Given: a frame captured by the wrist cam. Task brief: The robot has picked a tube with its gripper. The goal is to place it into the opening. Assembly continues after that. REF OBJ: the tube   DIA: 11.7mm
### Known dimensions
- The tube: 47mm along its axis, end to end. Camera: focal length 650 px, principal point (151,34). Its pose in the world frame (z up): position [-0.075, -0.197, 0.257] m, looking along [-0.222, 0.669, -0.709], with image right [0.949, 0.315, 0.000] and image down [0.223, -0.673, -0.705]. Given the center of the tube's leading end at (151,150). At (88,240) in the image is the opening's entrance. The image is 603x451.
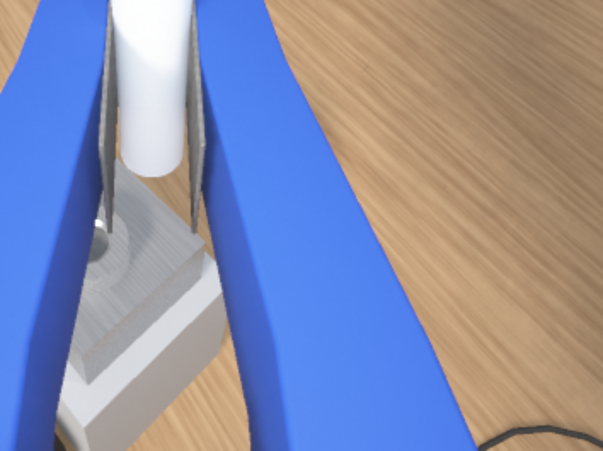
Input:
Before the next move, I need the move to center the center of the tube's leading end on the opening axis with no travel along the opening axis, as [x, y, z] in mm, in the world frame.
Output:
[-25.3, 16.2, 0.0]
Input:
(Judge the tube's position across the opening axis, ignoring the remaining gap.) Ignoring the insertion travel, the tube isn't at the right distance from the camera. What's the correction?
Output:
Move it farther from the camera.
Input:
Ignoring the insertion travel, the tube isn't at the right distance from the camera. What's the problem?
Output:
It's too close to the camera.
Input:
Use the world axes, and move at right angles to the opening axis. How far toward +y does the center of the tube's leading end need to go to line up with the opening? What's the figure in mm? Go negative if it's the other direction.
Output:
+16
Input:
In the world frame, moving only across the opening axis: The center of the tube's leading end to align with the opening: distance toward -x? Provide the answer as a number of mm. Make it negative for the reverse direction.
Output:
+25
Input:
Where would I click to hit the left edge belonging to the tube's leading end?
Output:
(120,153)
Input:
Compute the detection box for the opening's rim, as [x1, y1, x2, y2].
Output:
[68, 222, 108, 259]
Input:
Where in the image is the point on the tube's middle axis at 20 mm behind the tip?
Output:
(151,80)
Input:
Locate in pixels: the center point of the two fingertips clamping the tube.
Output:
(151,32)
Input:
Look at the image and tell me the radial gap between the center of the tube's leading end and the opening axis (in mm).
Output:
30
